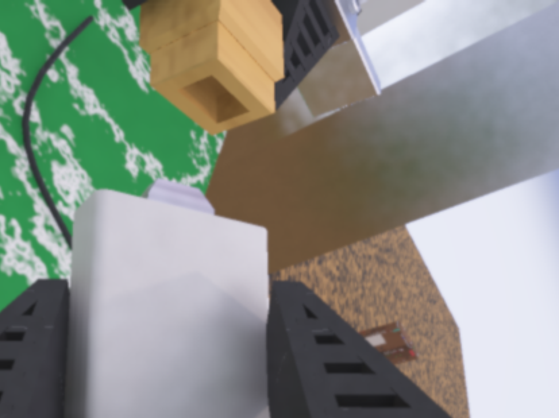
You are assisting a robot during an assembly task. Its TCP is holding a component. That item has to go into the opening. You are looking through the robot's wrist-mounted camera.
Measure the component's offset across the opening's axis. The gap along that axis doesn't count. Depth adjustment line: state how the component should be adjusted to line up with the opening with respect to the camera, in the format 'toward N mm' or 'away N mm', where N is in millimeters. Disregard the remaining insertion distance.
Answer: away 10.0 mm
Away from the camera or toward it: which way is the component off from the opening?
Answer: toward
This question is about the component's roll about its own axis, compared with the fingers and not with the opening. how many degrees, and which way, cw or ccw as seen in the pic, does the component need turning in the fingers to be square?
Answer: 28° ccw
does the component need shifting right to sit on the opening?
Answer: yes
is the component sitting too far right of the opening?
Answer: no
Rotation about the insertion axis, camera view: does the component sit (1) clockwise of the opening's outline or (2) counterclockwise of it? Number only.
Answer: 2
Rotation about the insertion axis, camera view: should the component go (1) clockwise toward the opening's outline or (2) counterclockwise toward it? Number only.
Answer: 1
